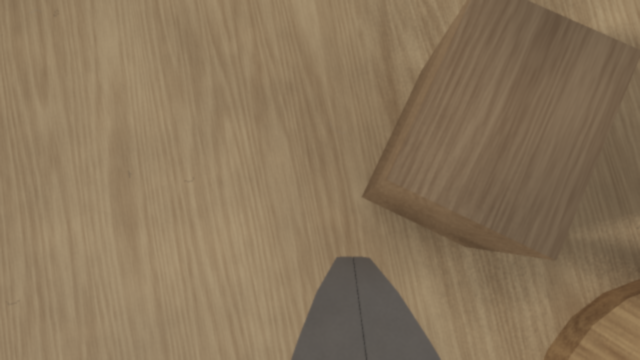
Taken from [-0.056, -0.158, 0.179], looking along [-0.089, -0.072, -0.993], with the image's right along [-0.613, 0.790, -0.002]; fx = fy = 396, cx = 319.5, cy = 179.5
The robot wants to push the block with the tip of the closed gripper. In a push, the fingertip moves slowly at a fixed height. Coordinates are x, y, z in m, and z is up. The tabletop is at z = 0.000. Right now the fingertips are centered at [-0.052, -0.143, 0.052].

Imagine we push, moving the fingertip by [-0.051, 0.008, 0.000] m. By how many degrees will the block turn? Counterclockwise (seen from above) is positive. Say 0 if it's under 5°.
0

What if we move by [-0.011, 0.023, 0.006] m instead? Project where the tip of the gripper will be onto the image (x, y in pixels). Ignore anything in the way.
[437, 284]

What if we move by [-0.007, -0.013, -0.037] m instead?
[330, 222]

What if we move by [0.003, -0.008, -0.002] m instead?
[325, 255]
